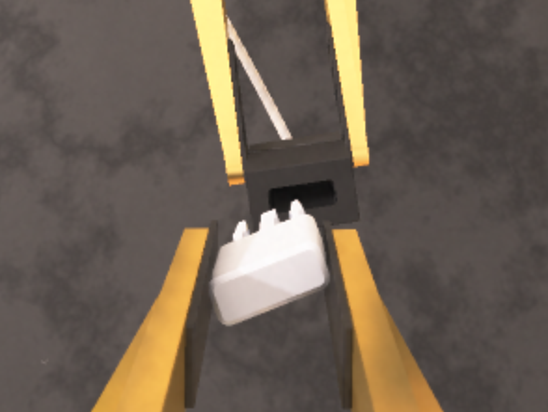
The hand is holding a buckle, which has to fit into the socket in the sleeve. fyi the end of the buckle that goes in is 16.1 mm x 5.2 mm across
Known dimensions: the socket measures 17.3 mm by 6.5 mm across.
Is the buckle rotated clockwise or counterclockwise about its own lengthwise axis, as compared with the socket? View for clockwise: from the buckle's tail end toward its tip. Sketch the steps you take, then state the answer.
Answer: Across its tip, its midline runs from [242, 233] to [302, 210]
Matched to the socket, that would run from [240, 227] to [304, 217]
So it's rolled about 13° counterclockwise
So: Counterclockwise
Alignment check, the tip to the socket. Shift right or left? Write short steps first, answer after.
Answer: Tip at [272, 222], socket at [302, 196]
Gap along the axis ≈ 20.3 mm
Pushed straight in, it lands at [272, 197]
Its miss has a component of 29.5 px left
Scale that way ≈ 3.94 px/mm
Offset = 29.5 / 3.94 = 7.5 mm
So: Right
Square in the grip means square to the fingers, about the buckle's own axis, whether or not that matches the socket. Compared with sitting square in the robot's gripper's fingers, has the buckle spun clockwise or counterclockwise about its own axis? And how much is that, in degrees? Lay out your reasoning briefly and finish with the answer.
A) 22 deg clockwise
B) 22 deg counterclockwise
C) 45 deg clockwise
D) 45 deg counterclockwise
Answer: Across its tip, its midline runs from [242, 233] to [302, 210]
Square in the fingers, that would run from [240, 221] to [304, 222]
So it's rolled about 22° counterclockwise
So: B
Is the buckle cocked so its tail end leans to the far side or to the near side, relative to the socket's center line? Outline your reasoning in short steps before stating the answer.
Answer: Tip at [272, 222]
30 mm back along its center line: [270, 262]
If it were straight, that would be at [271, 273]
The difference has a component of 10.8 px to the near side
At about 5.48 px/mm, that's 10.8 / 5.48 = 2.0 mm
Its tail end leans asin(2.0 / 30) = 4° that way, so its tip points to the far side
So: Near side
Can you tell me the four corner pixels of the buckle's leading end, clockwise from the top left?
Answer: [238, 222], [298, 199], [306, 221], [246, 245]
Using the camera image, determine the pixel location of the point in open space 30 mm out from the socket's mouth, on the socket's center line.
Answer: [307, 236]
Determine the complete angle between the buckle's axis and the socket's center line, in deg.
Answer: 4 deg
